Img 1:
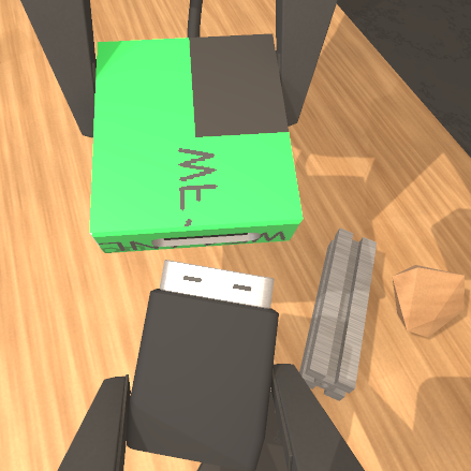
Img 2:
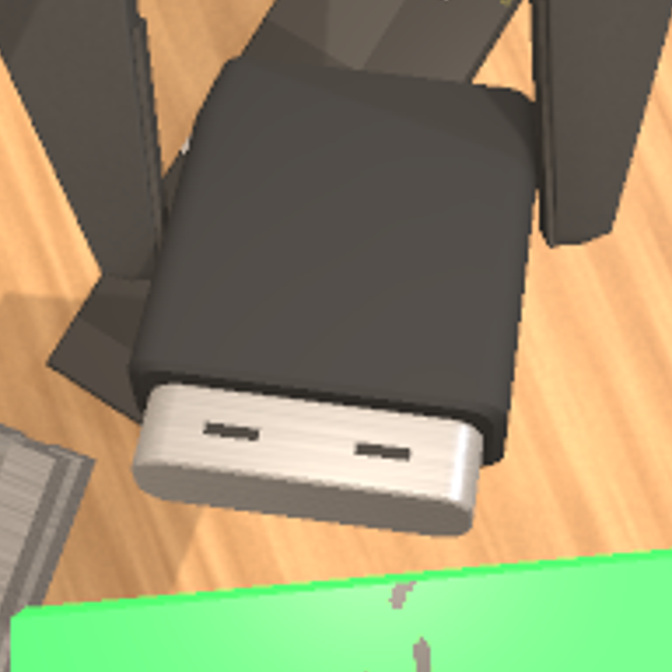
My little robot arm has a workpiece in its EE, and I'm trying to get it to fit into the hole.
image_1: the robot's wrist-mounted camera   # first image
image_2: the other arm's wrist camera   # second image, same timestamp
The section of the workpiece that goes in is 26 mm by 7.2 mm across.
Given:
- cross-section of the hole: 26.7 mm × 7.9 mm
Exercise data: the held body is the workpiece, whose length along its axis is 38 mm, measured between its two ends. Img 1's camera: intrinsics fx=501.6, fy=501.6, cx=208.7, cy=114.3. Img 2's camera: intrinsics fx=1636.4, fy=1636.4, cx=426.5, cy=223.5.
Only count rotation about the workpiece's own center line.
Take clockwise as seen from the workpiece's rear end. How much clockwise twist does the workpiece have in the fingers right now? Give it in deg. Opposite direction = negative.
-1

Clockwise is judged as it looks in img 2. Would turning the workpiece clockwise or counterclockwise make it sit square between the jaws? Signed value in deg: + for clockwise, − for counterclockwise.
-1
